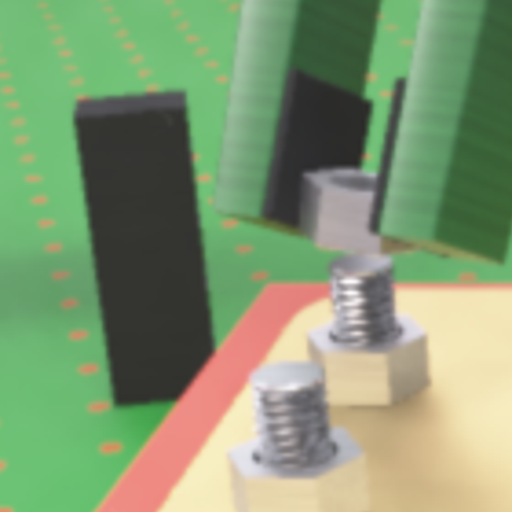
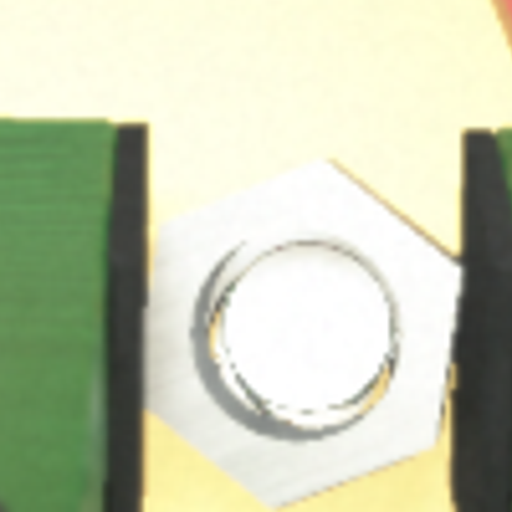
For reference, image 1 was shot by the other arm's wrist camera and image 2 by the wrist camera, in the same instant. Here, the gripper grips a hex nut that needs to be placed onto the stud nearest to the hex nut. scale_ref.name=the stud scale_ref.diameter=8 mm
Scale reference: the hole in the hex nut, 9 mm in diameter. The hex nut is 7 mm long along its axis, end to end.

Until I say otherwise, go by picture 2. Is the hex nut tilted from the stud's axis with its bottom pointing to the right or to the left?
Right
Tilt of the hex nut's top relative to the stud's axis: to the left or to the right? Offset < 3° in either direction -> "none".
Left
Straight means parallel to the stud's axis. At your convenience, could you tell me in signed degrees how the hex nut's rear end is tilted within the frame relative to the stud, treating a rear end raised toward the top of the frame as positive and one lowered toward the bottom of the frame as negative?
-9.6°
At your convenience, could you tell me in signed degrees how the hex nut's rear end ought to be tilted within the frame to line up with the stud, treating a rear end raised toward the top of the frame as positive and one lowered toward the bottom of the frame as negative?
+9.6°
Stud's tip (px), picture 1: [360, 262]
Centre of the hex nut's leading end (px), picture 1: [359, 241]
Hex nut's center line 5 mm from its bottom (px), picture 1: [363, 198]
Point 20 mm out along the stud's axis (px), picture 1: [345, 92]
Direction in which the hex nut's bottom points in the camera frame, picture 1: [-0.12, 0.94, 0.33]
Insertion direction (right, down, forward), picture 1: [0.06, 0.91, 0.41]
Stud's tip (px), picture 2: [307, 326]
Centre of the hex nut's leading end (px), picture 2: [309, 324]
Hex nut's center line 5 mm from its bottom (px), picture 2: [300, 331]
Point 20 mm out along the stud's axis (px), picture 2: [324, 272]
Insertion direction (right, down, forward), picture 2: [-0.02, 0.22, 0.97]
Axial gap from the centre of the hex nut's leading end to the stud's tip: 0.3 cm
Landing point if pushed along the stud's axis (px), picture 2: [307, 330]
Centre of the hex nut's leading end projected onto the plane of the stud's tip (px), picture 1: [360, 261]
